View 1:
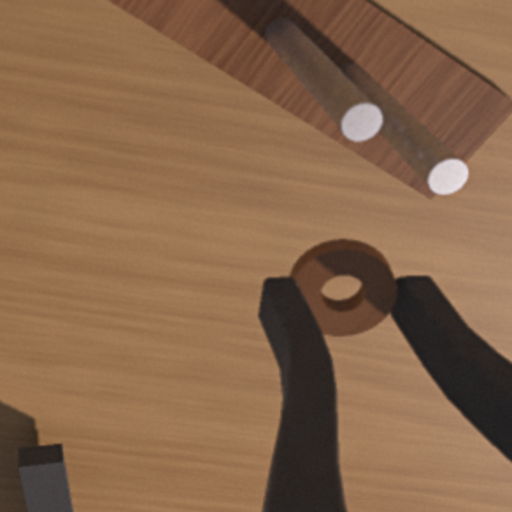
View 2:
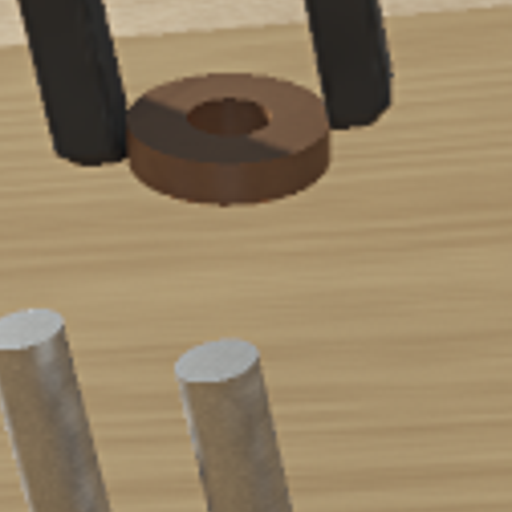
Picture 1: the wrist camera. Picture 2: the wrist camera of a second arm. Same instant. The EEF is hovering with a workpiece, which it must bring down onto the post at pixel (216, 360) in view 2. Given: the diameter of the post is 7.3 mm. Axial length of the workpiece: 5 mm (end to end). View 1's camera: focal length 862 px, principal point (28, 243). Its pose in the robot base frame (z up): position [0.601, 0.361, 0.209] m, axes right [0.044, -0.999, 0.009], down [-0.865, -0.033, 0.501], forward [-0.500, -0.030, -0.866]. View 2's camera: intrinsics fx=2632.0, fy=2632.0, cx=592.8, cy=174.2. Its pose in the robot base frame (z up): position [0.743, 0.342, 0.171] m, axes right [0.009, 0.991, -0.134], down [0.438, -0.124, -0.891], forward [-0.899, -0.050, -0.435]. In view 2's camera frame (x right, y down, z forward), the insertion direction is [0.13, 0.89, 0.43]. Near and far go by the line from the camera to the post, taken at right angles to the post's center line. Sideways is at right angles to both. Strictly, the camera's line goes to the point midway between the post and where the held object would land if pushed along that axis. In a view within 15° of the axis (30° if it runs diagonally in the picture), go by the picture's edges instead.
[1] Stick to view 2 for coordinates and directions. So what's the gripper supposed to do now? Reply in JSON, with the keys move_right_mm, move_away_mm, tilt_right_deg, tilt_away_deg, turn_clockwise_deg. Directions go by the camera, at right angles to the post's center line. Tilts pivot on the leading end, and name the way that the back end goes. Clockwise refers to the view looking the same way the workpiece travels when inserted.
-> {"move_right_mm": -5.2, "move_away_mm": -31.7, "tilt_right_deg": -10, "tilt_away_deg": 4, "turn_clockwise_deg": 0}
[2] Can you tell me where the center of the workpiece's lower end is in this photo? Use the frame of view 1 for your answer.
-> (339, 282)
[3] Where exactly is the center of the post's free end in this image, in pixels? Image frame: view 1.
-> (362, 122)
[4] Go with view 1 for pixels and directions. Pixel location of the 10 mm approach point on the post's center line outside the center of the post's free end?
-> (381, 144)
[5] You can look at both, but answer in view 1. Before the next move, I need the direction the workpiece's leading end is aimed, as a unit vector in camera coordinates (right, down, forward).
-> [0.18, -0.46, 0.87]
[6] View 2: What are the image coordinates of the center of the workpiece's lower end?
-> (229, 159)
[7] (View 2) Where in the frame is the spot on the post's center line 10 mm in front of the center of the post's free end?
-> (193, 260)
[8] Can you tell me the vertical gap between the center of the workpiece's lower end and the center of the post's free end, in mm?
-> 4.3
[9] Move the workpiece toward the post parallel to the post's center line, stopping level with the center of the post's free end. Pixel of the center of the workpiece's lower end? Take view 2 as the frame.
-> (238, 199)
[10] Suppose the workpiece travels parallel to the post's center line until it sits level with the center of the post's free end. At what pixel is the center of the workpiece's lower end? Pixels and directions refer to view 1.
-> (332, 270)
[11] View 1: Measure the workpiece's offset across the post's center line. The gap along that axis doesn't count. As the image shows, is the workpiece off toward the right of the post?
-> No
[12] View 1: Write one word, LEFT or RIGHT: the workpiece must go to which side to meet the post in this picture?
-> RIGHT
